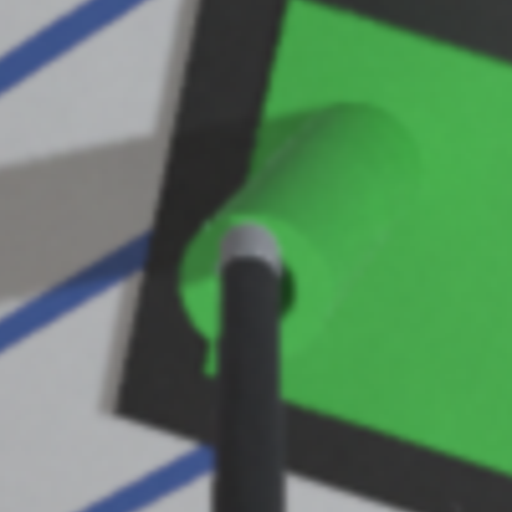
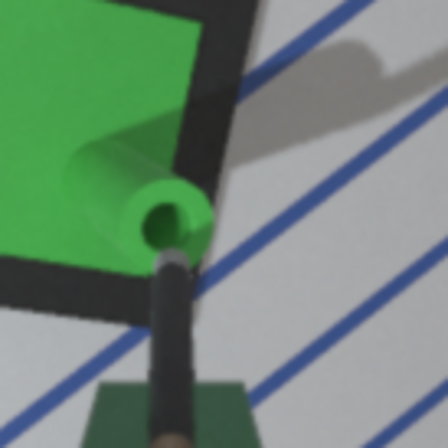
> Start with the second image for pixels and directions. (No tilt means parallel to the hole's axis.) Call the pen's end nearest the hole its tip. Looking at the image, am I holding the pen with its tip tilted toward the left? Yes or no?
No
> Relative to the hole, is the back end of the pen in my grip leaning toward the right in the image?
No
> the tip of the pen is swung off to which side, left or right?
right
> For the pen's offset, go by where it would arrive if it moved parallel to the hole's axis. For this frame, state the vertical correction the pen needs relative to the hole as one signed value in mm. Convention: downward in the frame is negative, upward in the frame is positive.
+6.6 mm
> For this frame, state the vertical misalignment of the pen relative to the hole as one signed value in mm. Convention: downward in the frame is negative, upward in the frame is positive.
-6.6 mm
